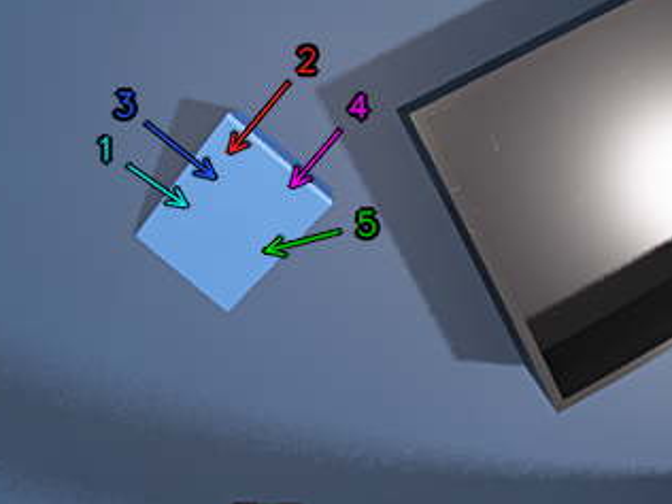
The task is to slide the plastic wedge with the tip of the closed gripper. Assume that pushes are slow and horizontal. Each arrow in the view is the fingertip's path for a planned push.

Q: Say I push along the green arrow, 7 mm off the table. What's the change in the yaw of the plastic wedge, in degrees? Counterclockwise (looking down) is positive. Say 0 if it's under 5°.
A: -21
